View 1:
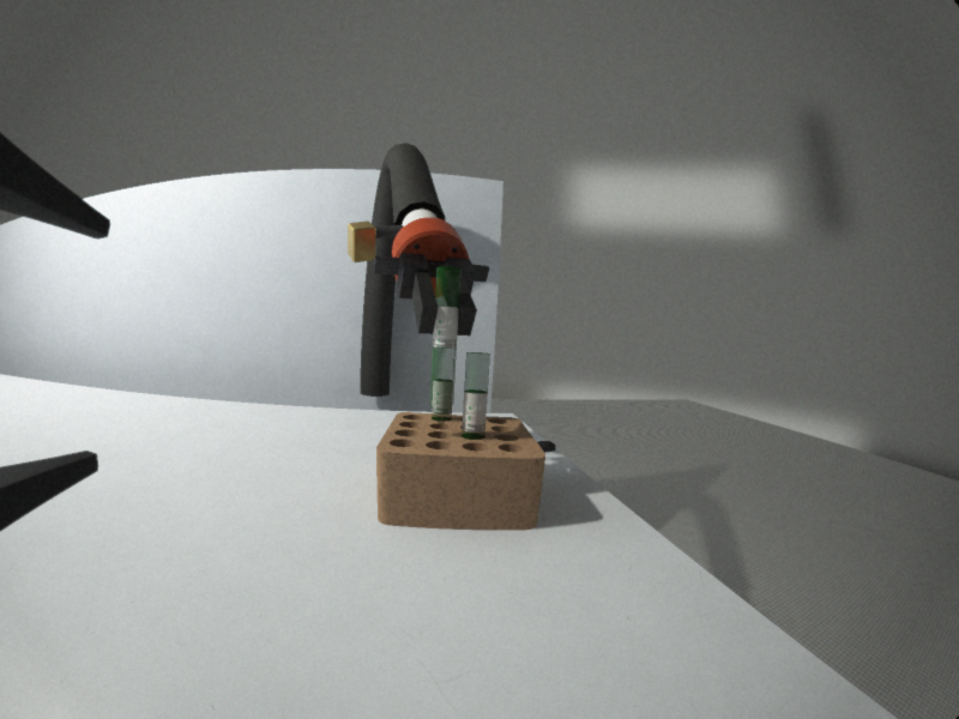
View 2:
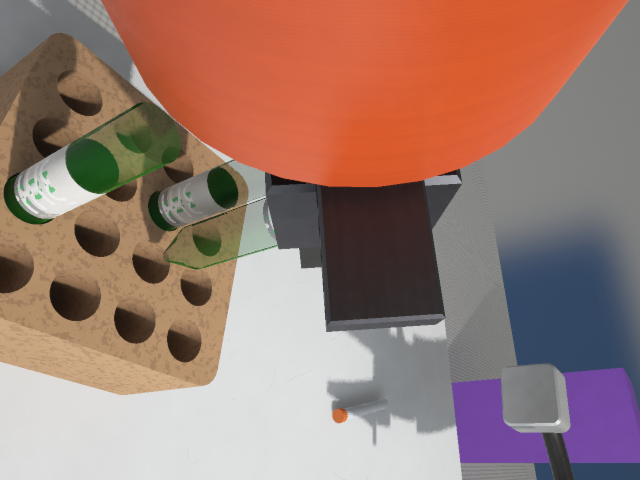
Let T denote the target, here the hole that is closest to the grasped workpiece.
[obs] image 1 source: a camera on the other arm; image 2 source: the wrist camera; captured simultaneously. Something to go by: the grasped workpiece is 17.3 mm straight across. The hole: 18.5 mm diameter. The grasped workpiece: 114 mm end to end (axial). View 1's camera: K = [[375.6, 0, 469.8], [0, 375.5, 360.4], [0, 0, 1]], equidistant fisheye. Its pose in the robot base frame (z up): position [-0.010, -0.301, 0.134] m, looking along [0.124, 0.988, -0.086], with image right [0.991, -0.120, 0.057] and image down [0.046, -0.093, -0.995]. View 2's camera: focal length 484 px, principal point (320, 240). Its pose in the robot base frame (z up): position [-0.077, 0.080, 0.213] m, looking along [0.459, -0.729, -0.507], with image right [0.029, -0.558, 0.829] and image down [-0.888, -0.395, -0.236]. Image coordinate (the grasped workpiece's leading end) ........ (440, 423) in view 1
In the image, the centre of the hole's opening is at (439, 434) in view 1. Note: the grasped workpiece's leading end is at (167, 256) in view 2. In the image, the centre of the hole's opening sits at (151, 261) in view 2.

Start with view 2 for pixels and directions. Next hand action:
It's lined up and straight, so slide it straight in.
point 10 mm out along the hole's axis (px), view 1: (440, 422)
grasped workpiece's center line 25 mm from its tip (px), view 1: (442, 390)
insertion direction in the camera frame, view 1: [-0.06, 0.99, 0.09]
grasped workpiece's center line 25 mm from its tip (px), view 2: (212, 241)
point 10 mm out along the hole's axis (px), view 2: (168, 256)
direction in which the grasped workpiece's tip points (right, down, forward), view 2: [-0.83, 0.24, 0.51]
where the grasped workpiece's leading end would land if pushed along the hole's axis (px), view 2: (152, 261)
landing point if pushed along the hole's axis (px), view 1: (440, 435)
